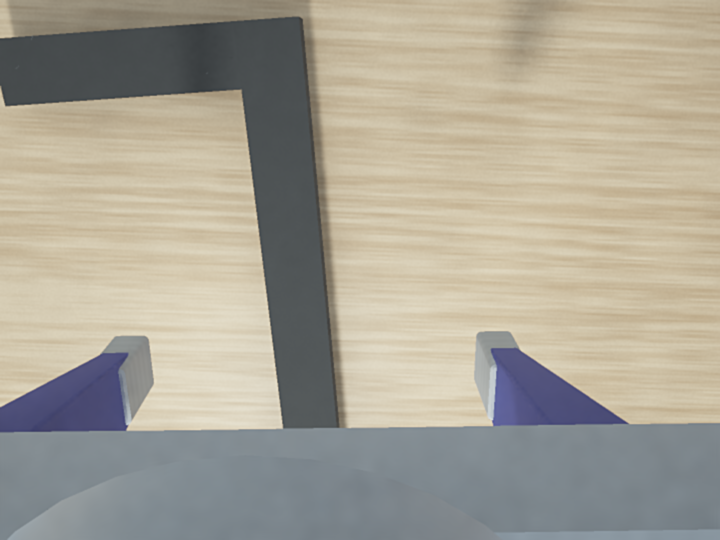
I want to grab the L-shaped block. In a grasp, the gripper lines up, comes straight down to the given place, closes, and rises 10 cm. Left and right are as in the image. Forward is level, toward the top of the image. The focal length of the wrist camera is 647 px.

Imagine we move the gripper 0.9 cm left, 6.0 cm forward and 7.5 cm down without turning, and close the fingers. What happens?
A finger hits the L-shaped block on the way in.

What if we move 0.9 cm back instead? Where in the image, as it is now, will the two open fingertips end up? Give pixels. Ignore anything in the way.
(156, 394) and (472, 390)

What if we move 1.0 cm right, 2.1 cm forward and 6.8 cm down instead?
(238, 205) and (471, 202)

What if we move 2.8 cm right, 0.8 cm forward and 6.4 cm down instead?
(294, 247) and (526, 244)

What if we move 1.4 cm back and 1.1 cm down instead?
(170, 390) and (463, 387)

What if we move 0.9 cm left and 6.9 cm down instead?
(186, 266) and (411, 264)

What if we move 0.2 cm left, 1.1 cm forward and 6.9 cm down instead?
(203, 236) and (431, 233)

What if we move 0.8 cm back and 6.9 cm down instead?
(215, 290) and (436, 287)
